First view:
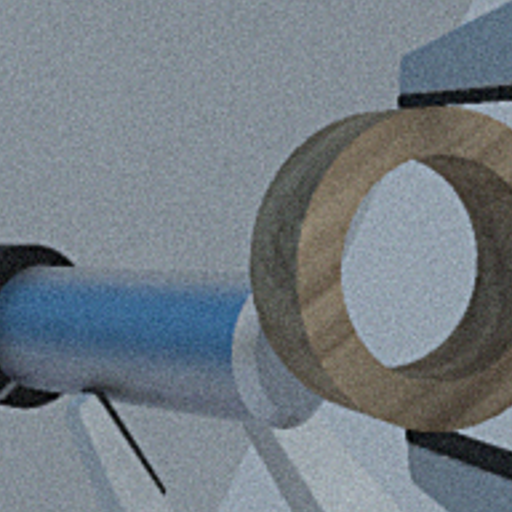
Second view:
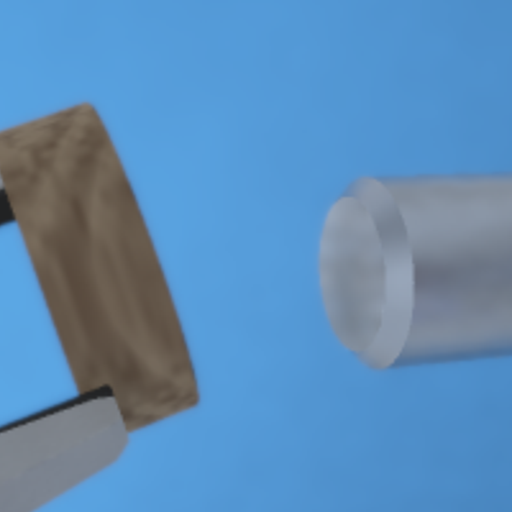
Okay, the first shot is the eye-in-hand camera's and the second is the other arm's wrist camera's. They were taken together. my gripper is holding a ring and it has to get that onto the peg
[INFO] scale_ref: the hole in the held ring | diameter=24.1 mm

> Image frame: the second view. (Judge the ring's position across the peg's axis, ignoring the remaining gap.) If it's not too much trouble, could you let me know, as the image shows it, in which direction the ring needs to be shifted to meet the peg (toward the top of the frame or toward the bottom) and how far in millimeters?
Toward the bottom of the frame, 3.5 mm
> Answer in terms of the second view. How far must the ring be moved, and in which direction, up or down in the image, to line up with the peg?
3.5 mm down
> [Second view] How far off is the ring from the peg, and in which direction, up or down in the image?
3.5 mm up
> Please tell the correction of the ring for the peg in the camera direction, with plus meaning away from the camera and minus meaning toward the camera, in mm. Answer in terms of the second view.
-12.8 mm
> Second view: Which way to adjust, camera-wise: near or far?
Near.
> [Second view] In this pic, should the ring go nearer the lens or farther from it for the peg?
Nearer
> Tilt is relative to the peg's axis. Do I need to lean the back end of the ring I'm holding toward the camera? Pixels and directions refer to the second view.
Yes.
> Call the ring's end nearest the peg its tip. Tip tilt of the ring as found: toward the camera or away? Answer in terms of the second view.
As found, the tip is tilted 11° toward the camera.
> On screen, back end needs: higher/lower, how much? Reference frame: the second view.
Higher, 17°
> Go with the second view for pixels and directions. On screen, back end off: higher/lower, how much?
Lower, 17°
